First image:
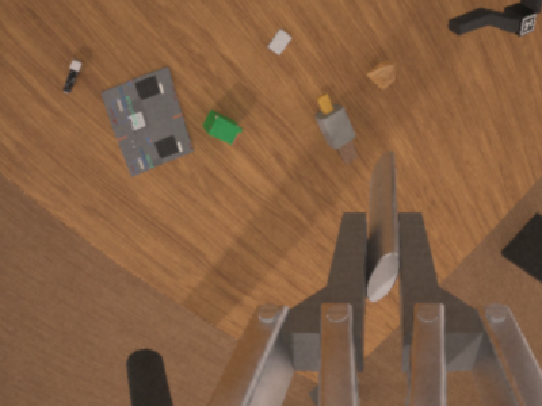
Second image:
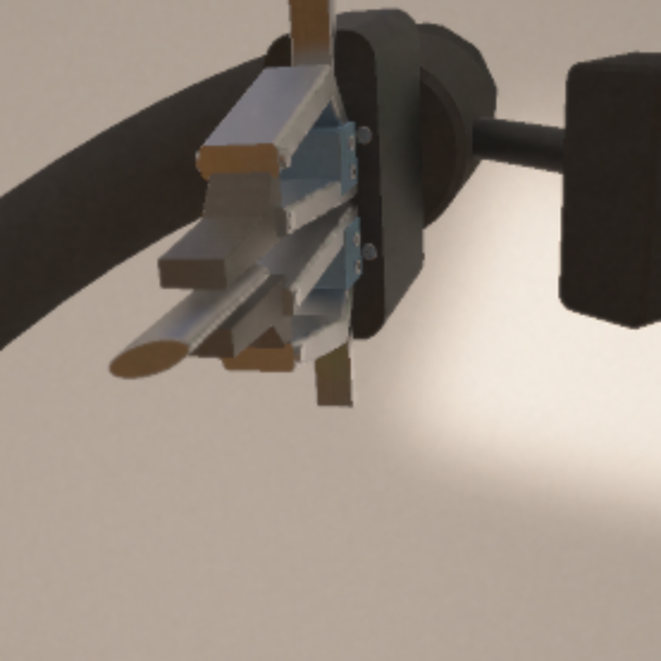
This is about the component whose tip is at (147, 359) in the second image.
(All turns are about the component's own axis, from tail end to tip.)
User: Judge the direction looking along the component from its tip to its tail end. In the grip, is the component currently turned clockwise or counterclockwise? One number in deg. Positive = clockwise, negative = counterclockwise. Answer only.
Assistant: -18
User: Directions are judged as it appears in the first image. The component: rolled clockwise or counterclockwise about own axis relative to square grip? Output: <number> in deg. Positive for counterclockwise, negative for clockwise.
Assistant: -18
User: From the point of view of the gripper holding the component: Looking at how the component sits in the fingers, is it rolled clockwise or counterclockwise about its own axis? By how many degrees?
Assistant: clockwise, 18°
